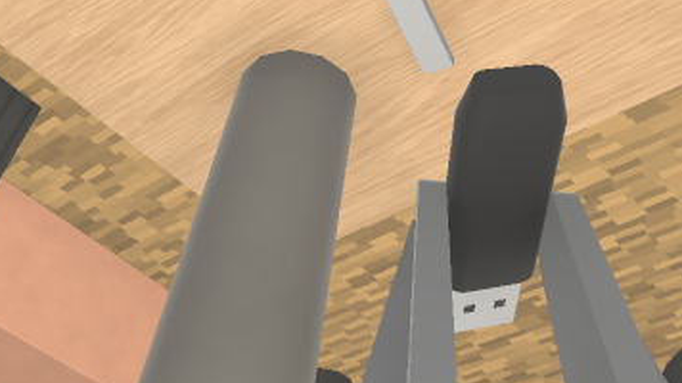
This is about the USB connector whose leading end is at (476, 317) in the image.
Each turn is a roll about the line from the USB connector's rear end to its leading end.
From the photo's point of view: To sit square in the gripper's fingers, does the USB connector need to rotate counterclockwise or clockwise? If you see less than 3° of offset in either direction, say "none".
Clockwise
